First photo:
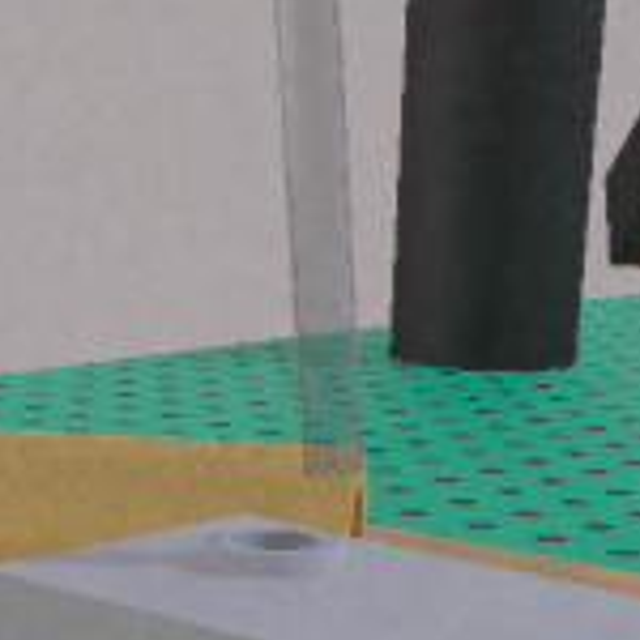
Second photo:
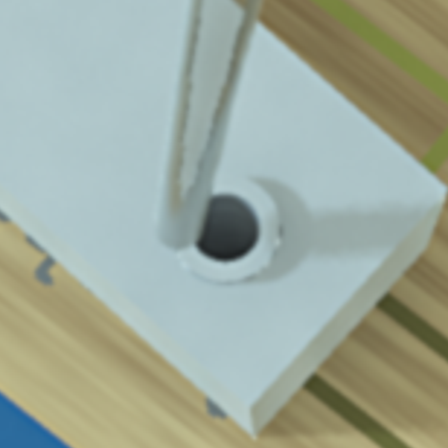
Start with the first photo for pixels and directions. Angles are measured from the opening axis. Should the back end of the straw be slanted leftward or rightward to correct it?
It should be slanted rightward.
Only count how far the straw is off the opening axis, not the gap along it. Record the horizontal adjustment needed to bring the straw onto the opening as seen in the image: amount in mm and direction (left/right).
4.8 mm left
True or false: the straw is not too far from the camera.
False
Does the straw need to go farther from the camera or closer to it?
Closer to the camera, by 1.2 mm.
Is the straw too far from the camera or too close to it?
Too far from the camera, by 1.2 mm.
